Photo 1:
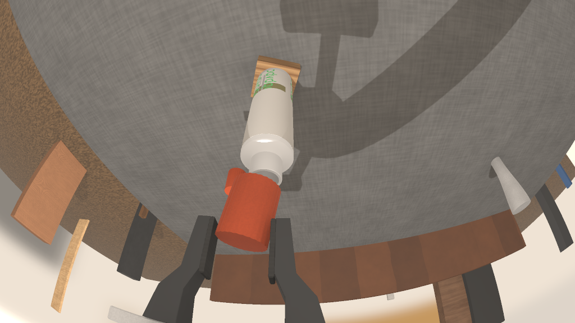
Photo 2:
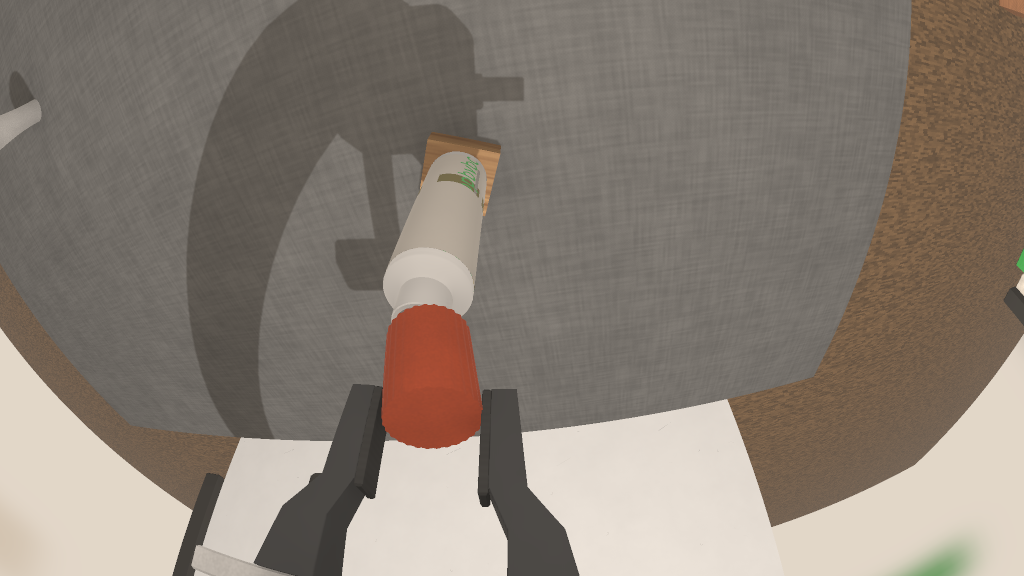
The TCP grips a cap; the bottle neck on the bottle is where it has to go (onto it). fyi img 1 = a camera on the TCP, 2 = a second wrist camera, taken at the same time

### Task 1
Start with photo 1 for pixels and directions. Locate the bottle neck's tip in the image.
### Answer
(264, 180)
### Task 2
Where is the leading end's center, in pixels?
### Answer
(257, 187)
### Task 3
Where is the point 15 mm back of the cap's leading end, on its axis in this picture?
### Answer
(249, 214)
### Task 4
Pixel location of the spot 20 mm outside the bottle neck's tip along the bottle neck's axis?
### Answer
(262, 215)
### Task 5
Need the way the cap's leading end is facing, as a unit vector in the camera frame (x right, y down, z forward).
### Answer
[0.18, -0.77, 0.62]
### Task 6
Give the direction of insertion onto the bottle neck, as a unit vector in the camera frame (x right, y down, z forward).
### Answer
[0.00, -0.73, 0.68]
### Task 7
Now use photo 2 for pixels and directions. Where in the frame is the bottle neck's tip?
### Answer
(419, 325)
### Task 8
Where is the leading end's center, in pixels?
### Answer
(428, 337)
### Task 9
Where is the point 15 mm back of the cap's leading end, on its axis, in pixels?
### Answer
(430, 377)
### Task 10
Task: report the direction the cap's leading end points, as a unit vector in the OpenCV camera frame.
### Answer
[-0.18, -0.56, 0.81]
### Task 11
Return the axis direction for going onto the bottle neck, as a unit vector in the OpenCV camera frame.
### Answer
[0.00, -0.63, 0.78]
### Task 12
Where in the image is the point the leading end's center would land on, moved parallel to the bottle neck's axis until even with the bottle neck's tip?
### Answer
(431, 326)
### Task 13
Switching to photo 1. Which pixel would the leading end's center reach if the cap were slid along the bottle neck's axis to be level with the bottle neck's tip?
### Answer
(258, 179)
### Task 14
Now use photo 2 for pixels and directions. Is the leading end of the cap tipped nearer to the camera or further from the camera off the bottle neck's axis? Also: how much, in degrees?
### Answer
7 deg further
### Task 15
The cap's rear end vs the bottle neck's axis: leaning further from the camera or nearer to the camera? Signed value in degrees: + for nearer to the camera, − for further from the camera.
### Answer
7
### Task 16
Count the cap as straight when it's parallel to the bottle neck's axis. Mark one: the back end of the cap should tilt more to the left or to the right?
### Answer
left
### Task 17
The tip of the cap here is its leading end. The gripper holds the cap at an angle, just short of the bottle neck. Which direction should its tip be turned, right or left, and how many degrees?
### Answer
Right, 9 degrees
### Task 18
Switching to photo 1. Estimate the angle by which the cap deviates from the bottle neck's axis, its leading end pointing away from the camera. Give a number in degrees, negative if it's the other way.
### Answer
-6
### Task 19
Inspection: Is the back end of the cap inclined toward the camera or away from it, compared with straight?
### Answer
The back end is inclined 6° away from the camera.
